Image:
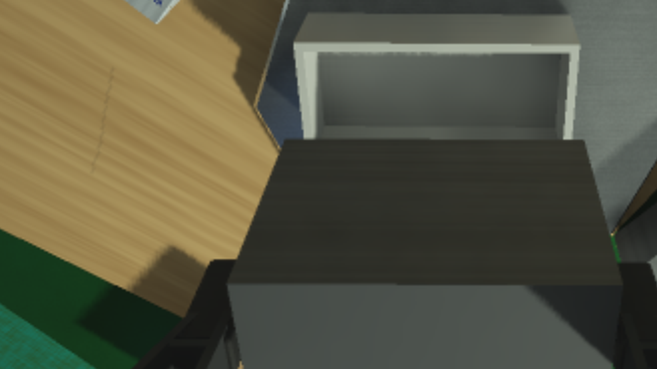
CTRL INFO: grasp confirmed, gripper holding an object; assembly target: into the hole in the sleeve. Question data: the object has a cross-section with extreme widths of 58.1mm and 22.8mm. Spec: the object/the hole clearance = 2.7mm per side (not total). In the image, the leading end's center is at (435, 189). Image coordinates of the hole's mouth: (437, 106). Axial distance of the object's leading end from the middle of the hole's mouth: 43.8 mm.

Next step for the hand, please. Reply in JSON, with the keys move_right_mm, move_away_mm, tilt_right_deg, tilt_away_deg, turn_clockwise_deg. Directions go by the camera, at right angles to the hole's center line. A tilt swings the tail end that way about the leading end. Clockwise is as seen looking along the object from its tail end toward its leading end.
{"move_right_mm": -0.8, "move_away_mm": 1.8, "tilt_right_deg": 0, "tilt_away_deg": 0, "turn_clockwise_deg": 0}

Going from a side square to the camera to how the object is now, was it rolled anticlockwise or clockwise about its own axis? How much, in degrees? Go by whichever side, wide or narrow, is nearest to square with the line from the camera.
4° anticlockwise
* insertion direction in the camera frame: [0.00, -0.55, 0.83]
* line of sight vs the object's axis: 30°
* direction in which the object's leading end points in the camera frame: [0.00, -0.55, 0.83]
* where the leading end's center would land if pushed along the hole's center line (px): (441, 100)
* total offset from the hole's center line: 1.9 mm
